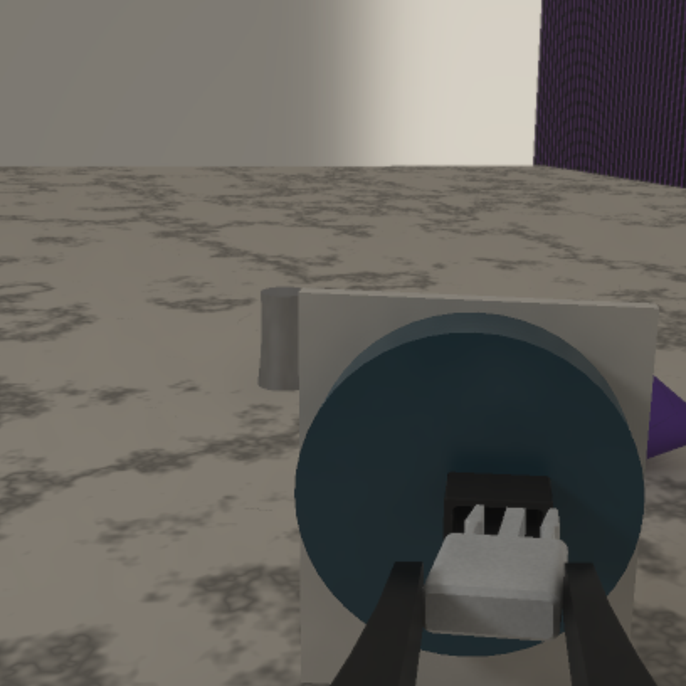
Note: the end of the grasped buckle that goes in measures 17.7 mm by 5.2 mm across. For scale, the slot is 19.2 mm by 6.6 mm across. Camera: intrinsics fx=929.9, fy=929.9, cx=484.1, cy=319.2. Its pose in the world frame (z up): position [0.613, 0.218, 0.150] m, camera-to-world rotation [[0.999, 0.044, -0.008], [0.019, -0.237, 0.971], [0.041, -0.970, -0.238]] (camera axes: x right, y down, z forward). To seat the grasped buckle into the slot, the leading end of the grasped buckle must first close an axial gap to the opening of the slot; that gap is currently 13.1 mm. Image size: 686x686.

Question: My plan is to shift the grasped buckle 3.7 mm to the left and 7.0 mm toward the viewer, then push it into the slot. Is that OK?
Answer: No. That move goes the wrong way. Tilt the grasped buckle's tail end 7° to the right and 3° away from the viewer, pivoting on its tip. Twist it 3° clockwise, as seen from its tail end. Shift the grasped buckle 3.7 mm to the left and 7.0 mm away from the viewer. Then push it straight in.

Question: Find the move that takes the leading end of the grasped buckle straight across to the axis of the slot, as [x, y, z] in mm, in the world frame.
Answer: [-3.3, 0.0, -7.2]

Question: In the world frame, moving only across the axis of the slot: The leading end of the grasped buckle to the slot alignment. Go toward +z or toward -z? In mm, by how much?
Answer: -z, 7.2 mm

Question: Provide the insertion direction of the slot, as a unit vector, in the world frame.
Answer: [0.00, 1.00, 0.00]

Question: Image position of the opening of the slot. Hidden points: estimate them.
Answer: [497, 522]

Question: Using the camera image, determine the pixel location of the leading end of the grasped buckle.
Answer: [516, 519]

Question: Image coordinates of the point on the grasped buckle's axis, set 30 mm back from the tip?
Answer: [495, 592]

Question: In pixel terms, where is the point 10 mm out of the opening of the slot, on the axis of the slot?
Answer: [497, 545]

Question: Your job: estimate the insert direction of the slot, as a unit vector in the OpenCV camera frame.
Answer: [0.02, -0.24, 0.97]

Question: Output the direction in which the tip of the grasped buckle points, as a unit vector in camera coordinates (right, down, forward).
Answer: [0.15, -0.18, 0.97]

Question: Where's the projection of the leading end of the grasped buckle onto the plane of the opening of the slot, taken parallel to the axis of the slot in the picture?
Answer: [515, 491]

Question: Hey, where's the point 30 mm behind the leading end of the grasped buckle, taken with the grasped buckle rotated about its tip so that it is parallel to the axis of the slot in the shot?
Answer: [519, 602]
